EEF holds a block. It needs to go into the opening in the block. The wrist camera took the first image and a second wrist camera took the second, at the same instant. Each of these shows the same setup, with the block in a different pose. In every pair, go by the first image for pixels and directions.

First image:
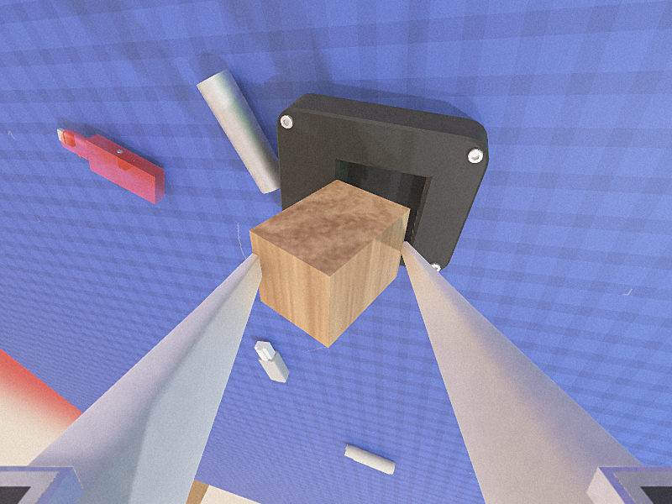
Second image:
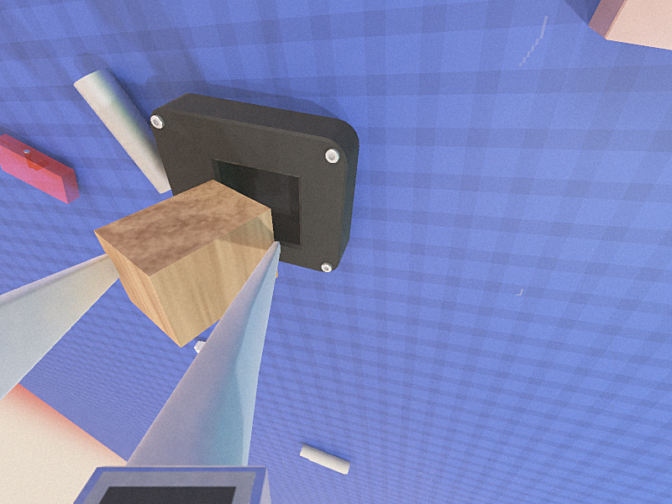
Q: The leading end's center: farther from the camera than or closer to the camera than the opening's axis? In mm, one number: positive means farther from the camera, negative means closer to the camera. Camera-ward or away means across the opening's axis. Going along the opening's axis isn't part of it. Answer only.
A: 3.7
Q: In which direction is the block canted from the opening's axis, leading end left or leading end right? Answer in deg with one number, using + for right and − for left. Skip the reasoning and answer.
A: 22
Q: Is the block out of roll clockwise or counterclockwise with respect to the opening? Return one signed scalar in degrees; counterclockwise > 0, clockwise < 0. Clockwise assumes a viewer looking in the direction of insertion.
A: 3
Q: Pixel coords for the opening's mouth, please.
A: (376, 207)
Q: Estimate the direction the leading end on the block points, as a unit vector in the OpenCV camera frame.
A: [0.62, -0.49, 0.61]

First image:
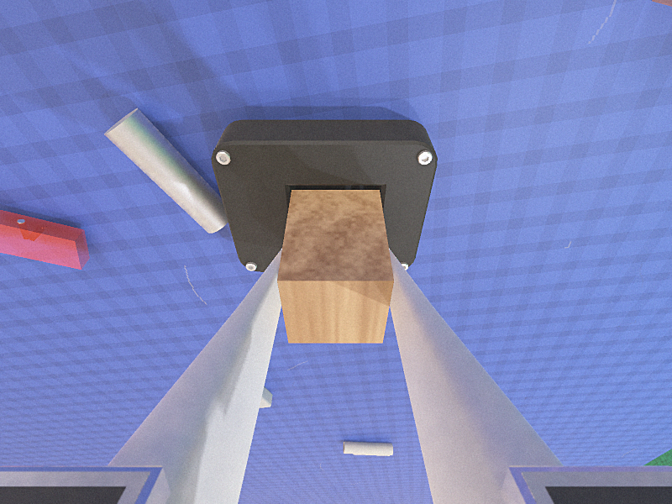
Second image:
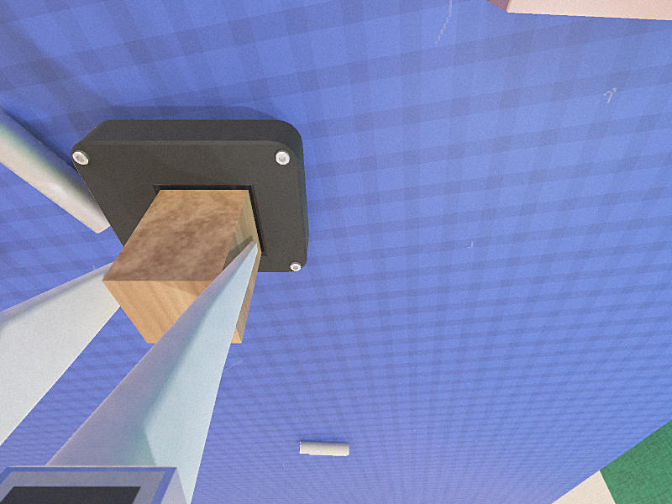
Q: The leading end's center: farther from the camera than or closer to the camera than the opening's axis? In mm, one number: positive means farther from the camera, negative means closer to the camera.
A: 0.0
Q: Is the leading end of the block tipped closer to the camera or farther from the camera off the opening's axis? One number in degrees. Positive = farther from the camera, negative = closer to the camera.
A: 0
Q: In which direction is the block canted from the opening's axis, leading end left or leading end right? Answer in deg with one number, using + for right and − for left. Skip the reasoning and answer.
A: 0
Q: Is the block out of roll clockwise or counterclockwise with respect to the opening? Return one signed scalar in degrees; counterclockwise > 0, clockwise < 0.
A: 0
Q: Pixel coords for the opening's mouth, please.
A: (335, 223)
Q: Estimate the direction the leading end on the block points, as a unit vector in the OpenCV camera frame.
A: [0.00, -0.70, 0.71]

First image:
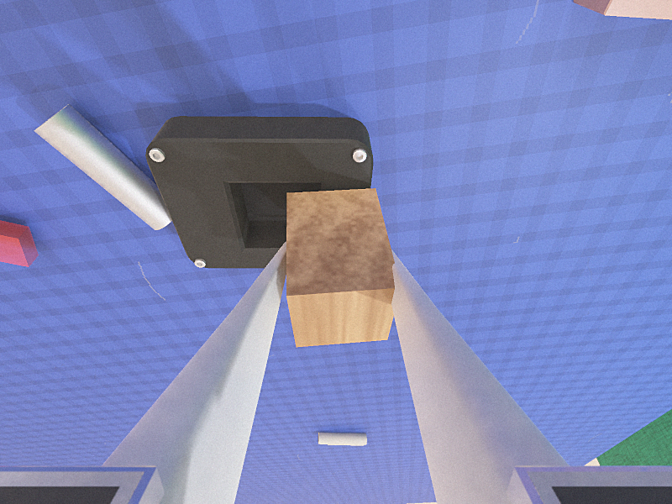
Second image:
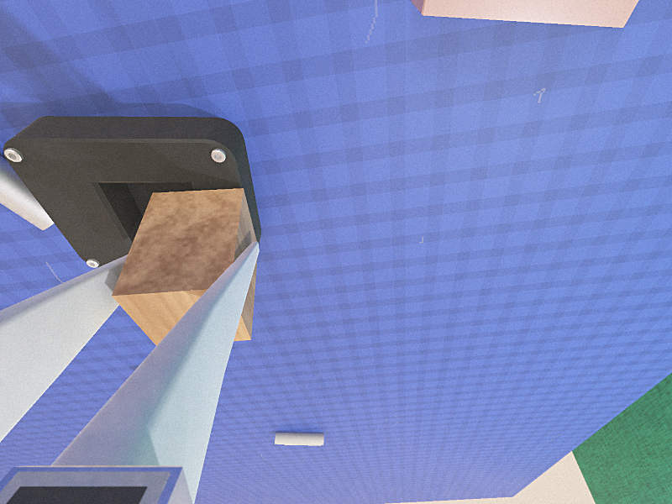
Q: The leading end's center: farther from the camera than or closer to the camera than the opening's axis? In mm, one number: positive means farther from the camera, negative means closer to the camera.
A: -2.8
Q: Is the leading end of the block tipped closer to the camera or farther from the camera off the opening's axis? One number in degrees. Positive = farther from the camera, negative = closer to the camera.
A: -3
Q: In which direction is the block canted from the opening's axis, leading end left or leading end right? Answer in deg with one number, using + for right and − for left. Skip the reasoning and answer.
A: -4
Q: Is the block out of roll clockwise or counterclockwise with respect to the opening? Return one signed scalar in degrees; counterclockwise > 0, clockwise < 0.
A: 1
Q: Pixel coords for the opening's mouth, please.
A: (279, 220)
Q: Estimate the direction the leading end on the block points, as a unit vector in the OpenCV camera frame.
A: [-0.09, -0.76, 0.64]

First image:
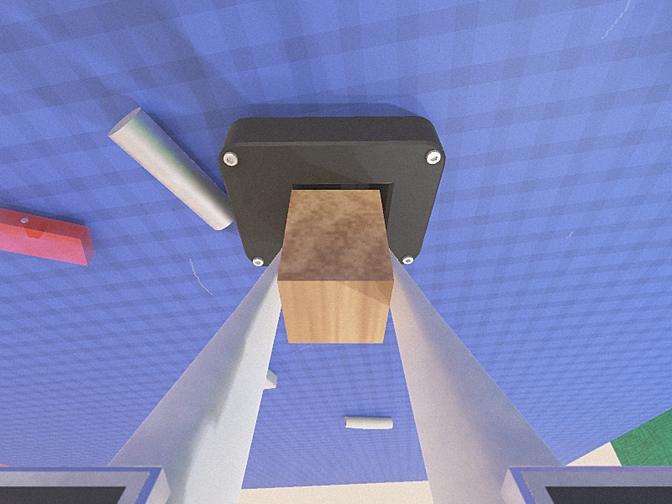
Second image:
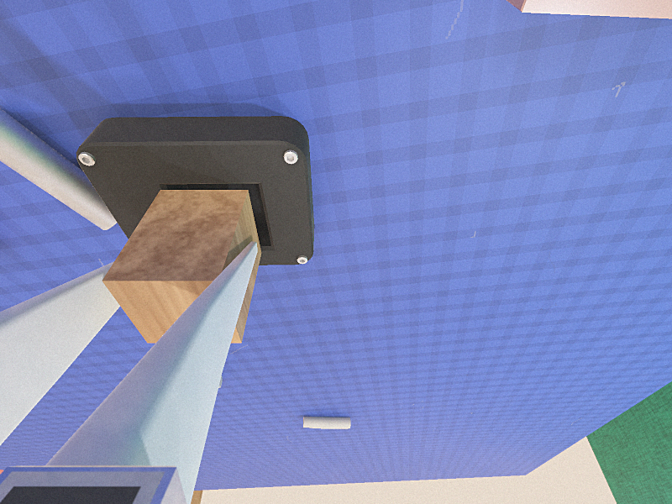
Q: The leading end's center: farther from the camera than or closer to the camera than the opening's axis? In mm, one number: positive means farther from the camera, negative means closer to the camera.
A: 0.2
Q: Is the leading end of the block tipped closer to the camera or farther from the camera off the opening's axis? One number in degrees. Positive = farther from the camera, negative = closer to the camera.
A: 4
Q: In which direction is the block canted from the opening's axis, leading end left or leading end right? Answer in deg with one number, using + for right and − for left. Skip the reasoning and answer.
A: 1
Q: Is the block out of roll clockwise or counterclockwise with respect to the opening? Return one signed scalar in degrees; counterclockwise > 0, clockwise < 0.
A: 0
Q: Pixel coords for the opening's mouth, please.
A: (342, 220)
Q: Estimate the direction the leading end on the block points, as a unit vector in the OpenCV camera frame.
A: [0.00, -0.70, 0.71]

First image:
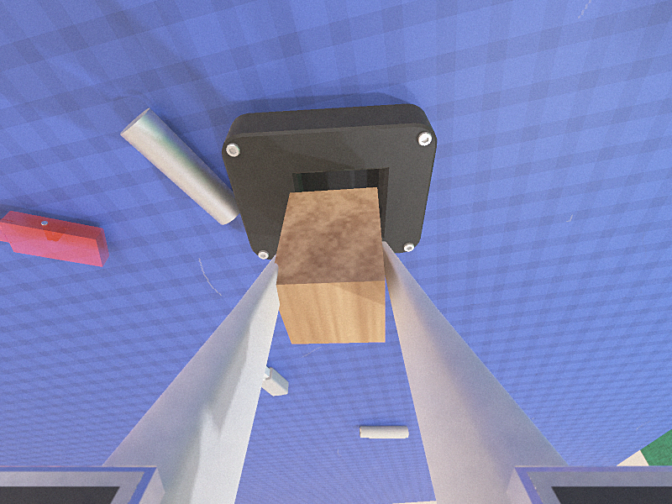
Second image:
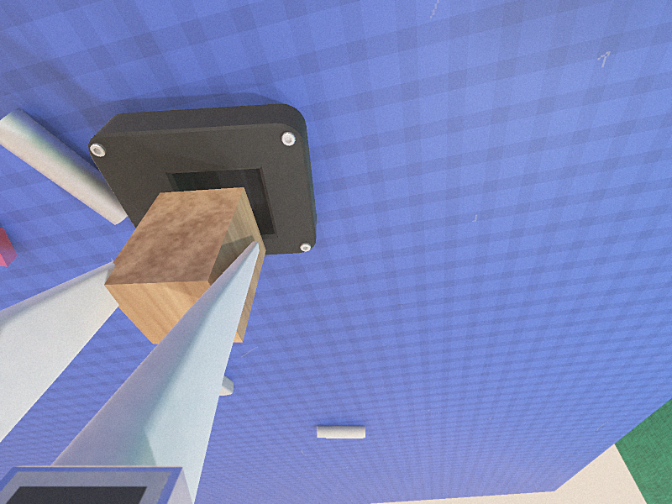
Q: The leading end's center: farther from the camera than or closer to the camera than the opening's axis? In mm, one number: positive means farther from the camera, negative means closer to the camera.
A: 0.3
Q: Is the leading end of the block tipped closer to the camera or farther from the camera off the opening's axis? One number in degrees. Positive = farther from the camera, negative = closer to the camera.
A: 0
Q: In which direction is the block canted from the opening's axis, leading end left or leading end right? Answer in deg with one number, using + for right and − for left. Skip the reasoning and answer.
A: 3
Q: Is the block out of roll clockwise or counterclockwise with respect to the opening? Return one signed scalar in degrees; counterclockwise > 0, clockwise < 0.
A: 3
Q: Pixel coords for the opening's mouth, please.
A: (342, 208)
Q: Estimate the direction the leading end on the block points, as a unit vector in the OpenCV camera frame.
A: [0.04, -0.71, 0.70]

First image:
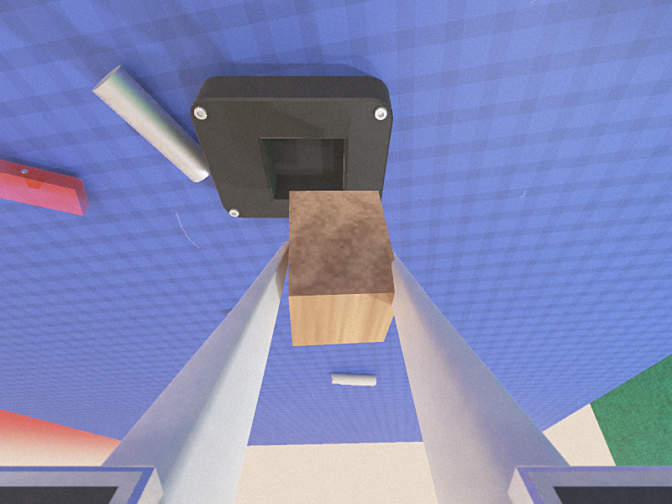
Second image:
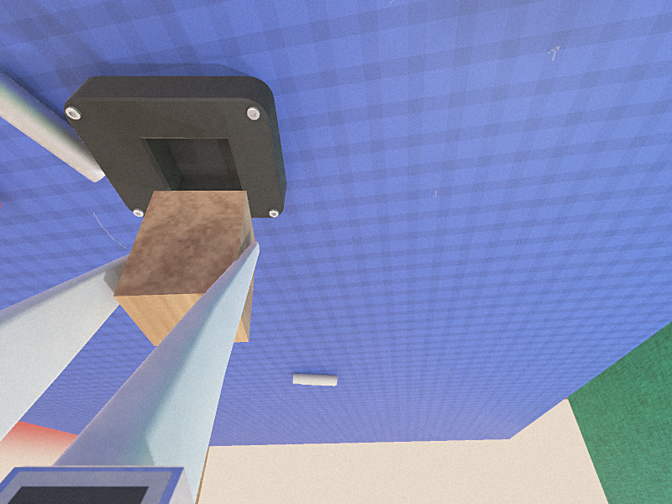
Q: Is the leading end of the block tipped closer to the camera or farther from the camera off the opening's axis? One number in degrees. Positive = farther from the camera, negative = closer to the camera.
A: 2
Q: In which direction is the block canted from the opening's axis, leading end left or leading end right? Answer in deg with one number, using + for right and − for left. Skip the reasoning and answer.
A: -5
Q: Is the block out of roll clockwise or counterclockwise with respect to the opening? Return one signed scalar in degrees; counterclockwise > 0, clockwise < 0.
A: -4
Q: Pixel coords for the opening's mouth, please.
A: (306, 173)
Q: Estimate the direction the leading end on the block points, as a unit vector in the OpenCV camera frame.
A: [-0.08, -0.78, 0.63]
